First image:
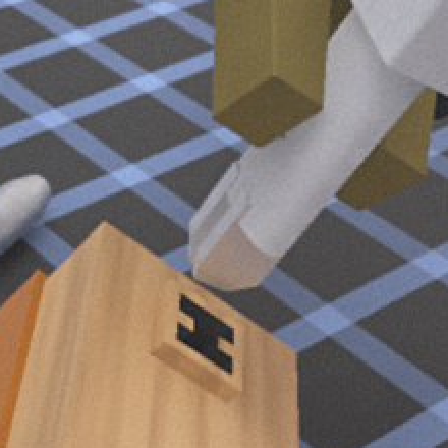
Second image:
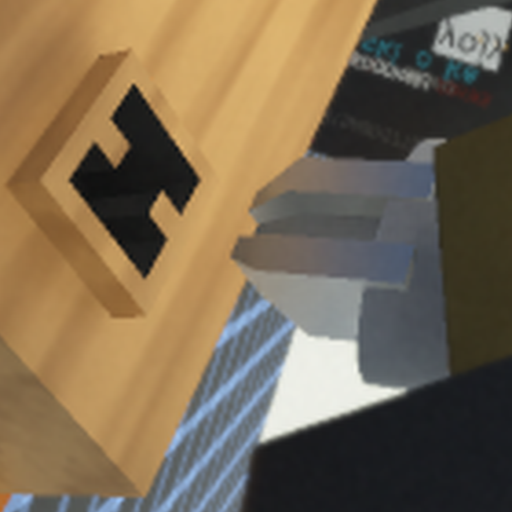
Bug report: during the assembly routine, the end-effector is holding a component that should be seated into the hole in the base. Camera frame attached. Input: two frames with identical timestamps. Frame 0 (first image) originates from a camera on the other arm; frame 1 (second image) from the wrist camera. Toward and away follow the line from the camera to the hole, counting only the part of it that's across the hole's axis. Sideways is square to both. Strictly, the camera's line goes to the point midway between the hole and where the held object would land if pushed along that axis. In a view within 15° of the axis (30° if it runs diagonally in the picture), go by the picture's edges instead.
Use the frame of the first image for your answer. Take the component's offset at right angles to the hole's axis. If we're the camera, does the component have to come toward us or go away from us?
away from us

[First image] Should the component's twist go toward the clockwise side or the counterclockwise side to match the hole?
clockwise

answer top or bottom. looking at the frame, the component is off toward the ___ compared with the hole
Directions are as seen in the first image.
top

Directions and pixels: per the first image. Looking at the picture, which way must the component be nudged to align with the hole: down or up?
Down

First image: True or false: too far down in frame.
False

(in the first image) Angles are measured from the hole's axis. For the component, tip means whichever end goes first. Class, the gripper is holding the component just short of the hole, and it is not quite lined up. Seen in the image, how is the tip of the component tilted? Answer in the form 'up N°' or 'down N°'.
down 9.2°
